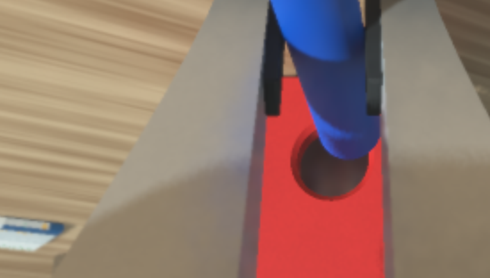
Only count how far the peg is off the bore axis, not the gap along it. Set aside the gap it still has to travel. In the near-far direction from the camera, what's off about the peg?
It's too near the camera.
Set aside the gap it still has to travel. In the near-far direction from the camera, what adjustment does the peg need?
Move it farther from the camera.
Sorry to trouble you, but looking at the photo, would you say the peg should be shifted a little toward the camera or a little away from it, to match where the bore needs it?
away
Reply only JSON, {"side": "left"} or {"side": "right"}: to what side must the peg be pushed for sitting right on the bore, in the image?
{"side": "left"}
